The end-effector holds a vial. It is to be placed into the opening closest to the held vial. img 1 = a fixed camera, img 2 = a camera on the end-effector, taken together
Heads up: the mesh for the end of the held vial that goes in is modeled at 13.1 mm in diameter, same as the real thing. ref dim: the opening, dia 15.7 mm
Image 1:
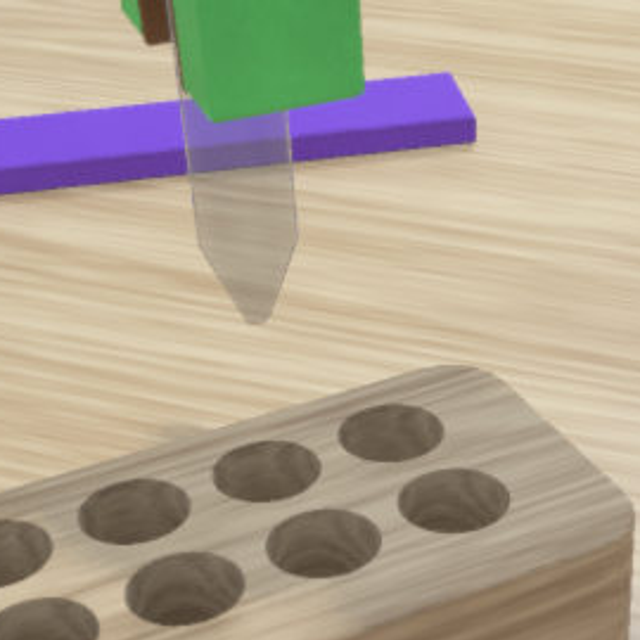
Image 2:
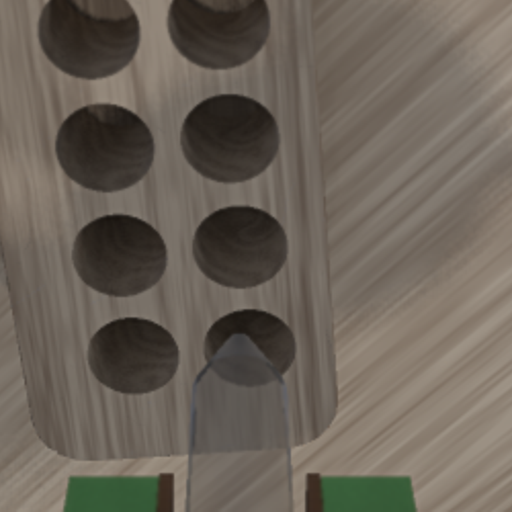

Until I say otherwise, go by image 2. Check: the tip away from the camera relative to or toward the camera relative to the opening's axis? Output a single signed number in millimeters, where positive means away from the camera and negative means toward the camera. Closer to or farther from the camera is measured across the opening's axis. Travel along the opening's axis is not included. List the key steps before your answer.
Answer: Image 2: tip at [239, 342], opening at [240, 247]
Image 1: tip at [257, 319], opening at [266, 470]
Let g be the gap along the axis, d the offset away from image 2's camera, and s the offset to the right in image 2
s ≈ -0.1 mm
In image 2 it looks 13.6 mm out along the axis: 0.52 g + 0.85 d = 13.6
In image 1 it looks 20.3 mm out along the axis: 0.83 g + 0.14 d + 0.54 s = 20.3
Solving: g = 24.3 mm, d = 1.1 mm
Answer: 1.1

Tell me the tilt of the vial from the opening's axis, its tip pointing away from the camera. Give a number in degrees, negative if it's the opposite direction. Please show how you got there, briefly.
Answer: Tip at [239, 342]
30 mm back along its center line: [239, 489]
If it were straight, that would be at [239, 489]
The difference has a component of 0.1 px away from the camera
At about 6.46 px/mm, that's 0.1 / 6.46 = 0.0 mm
Its back end leans asin(0.0 / 30) = 0° that way
Answer: 0
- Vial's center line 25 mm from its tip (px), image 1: [237, 142]
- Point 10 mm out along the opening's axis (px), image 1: [259, 411]
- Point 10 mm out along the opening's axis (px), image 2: [240, 281]
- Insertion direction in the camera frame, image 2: [0.00, -0.36, 0.93]
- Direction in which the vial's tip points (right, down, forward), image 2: [0.00, -0.37, 0.93]
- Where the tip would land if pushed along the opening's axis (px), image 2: [239, 253]
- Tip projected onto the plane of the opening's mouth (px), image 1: [273, 469]

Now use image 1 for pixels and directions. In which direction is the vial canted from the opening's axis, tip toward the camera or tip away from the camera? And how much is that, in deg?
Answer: 0 degrees

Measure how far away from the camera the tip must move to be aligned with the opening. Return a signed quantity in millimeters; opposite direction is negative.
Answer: -0.1
